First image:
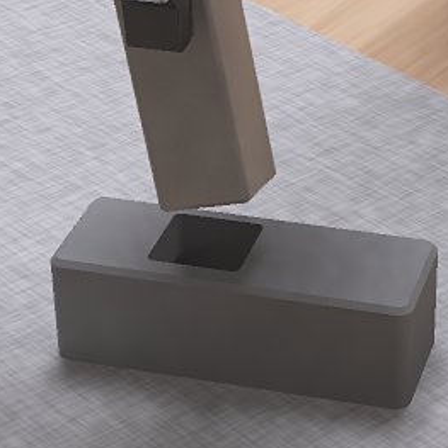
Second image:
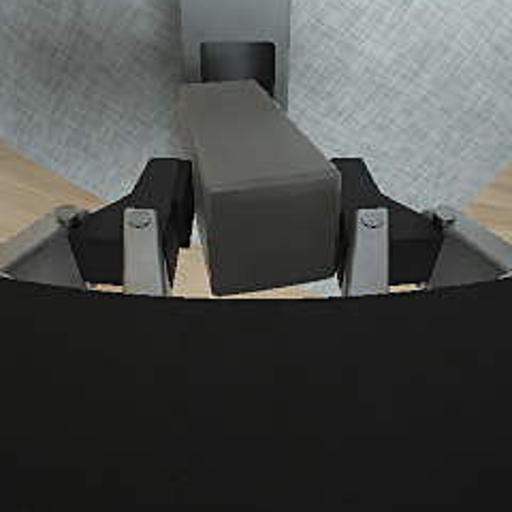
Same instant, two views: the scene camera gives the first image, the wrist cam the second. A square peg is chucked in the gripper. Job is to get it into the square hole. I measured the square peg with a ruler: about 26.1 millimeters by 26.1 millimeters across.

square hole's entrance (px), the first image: [206, 241]
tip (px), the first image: [219, 195]
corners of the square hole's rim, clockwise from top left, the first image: [175, 212], [265, 224], [238, 272], [145, 259]
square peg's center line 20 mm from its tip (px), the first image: [204, 123]
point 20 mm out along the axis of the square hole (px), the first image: [203, 179]
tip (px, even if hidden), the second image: [219, 118]
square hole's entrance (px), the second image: [237, 75]
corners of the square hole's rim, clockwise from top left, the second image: [199, 41], [275, 41], [274, 107], [203, 107]
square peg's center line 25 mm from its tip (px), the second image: [231, 145]
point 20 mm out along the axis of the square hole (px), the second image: [235, 104]
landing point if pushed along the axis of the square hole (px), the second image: [222, 90]
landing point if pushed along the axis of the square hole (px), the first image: [221, 255]

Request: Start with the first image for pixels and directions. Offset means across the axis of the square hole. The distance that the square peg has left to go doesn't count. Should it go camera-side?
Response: No.

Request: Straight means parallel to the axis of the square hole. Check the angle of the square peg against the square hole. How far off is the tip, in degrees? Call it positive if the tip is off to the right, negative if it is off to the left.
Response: +9.8°

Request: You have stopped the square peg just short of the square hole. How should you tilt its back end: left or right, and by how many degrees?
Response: Right, 9.8°

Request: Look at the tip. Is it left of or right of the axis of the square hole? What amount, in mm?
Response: 4 mm right

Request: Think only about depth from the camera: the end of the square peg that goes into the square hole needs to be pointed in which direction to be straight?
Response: Away from the camera

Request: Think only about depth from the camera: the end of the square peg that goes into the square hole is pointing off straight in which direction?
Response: Toward the camera
